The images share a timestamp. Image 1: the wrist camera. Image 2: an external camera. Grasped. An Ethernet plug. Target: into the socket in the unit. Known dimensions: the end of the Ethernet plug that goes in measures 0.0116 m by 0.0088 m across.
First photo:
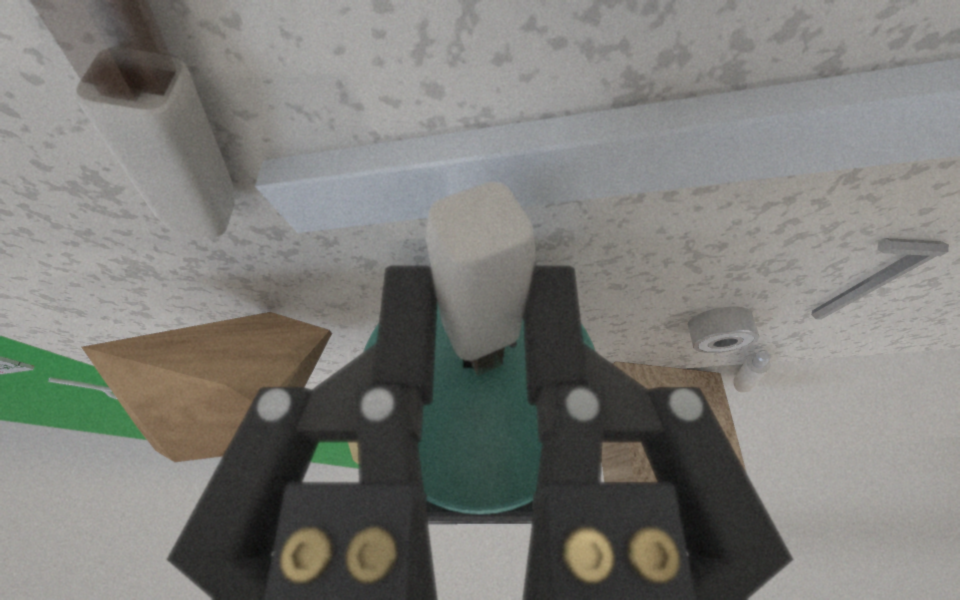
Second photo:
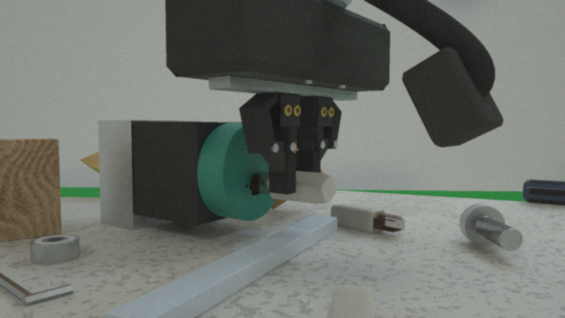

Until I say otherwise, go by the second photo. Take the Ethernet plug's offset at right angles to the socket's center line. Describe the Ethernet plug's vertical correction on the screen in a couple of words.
Move it down

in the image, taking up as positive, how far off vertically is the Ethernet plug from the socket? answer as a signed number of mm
+2 mm

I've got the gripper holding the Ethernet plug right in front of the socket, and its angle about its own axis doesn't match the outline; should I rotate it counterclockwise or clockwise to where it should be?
Rotate it 24.7° clockwise.

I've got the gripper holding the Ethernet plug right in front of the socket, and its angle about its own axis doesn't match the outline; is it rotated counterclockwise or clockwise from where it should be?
It's rotated 24.7° counterclockwise from where it should be.

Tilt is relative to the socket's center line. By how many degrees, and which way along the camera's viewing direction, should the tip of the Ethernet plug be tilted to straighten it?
1.5° toward the camera

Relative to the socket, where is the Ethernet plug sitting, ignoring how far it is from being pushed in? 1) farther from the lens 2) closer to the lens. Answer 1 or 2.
2

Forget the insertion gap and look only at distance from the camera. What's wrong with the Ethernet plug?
Too close to the camera.

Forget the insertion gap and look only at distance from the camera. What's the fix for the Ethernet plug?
Move it away from the camera.
